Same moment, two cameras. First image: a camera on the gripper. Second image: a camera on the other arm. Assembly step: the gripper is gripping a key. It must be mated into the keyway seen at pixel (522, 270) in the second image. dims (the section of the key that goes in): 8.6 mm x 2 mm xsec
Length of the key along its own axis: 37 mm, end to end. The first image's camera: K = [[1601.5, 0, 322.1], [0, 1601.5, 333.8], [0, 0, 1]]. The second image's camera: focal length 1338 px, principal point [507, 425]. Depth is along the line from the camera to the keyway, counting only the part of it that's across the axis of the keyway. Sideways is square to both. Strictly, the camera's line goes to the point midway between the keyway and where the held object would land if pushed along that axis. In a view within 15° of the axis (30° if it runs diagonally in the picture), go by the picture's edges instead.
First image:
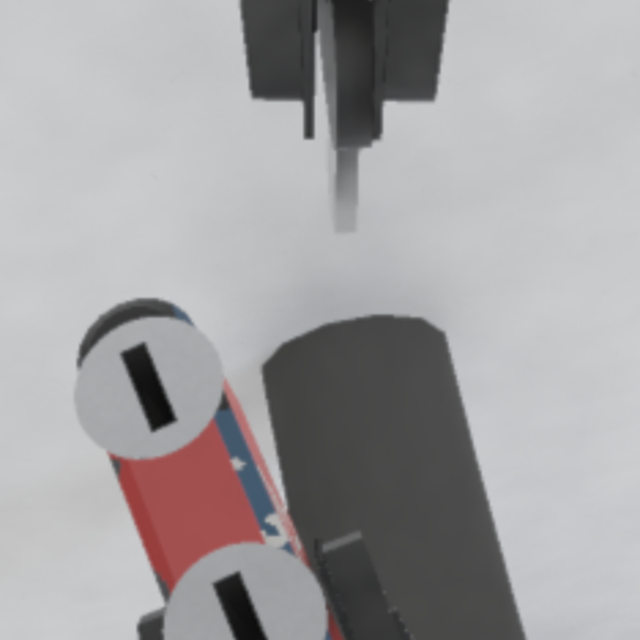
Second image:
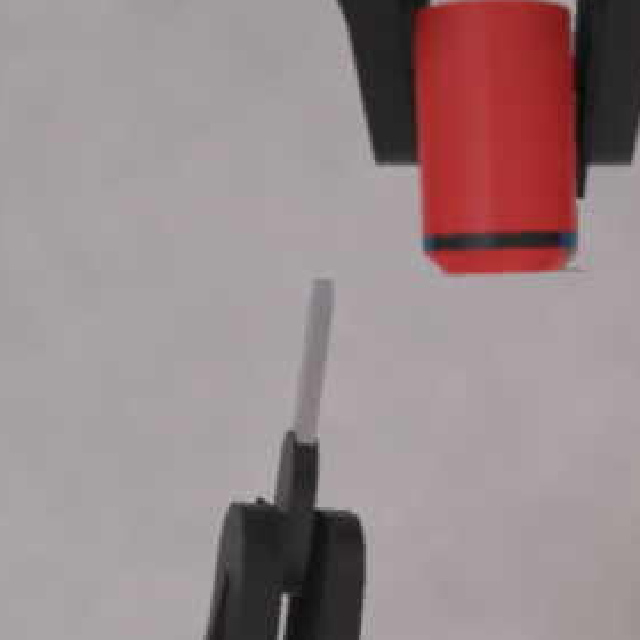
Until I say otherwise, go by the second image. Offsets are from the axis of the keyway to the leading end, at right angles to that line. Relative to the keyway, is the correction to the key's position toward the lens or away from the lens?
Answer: Toward the lens
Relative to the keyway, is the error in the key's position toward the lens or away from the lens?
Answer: Away from the lens
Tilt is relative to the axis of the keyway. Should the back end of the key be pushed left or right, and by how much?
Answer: Right, 10.6°
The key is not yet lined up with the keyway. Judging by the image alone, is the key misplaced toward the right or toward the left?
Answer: Toward the left
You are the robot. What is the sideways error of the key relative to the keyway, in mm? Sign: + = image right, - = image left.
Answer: -23 mm
